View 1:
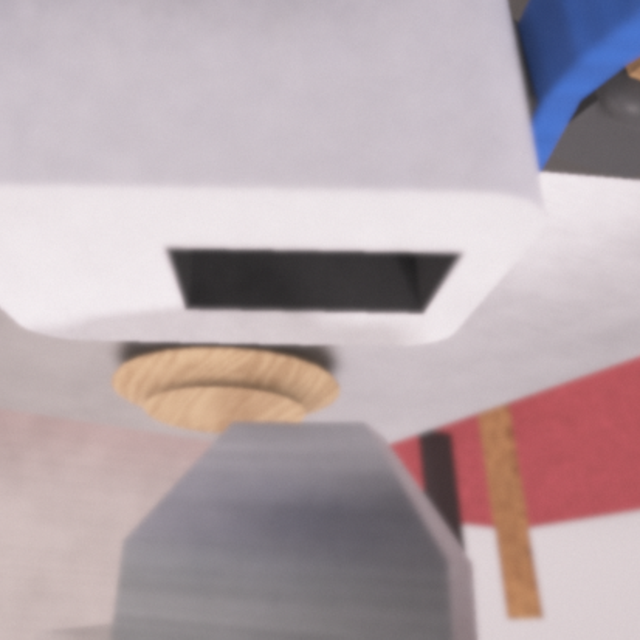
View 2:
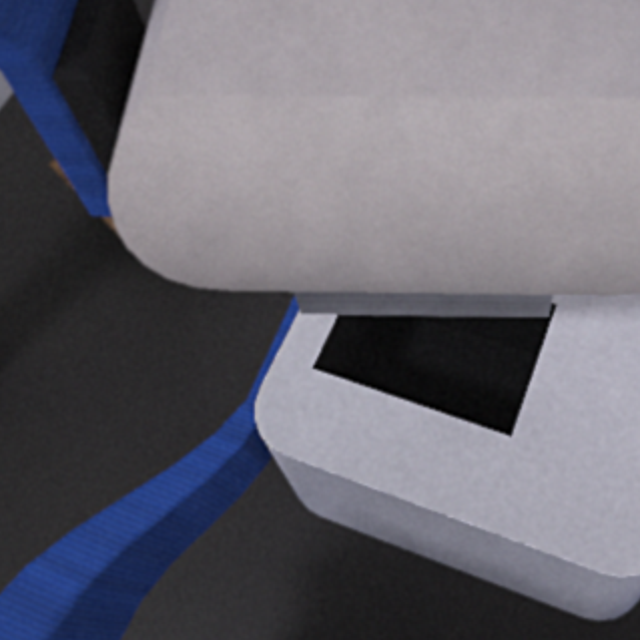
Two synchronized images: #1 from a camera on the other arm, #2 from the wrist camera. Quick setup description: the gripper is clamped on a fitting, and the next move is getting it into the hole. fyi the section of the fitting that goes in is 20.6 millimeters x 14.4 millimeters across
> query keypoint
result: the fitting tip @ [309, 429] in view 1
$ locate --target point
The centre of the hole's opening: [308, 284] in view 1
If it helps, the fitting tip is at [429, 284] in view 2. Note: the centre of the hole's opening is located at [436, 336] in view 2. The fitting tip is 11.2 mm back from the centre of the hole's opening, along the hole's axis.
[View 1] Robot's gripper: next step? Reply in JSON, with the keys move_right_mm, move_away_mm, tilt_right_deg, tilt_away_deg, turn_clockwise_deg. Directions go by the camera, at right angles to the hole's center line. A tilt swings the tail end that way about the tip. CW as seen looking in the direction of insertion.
{"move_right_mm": 0.0, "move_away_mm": 0.0, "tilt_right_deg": 2, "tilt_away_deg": 0, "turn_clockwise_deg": 19}
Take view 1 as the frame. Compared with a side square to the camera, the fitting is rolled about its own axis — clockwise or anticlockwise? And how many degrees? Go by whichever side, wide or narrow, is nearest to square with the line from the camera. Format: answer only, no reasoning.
16° anticlockwise
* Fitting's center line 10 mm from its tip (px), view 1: [306, 585]
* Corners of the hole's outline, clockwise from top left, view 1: [168, 248], [460, 253], [421, 313], [188, 309]
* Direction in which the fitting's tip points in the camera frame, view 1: [0.06, -0.88, 0.46]
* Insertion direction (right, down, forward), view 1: [0.02, -0.89, 0.46]
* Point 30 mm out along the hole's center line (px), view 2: [414, 166]
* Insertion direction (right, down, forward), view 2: [0.05, 0.55, 0.83]
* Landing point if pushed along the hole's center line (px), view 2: [436, 336]
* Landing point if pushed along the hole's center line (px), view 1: [308, 284]
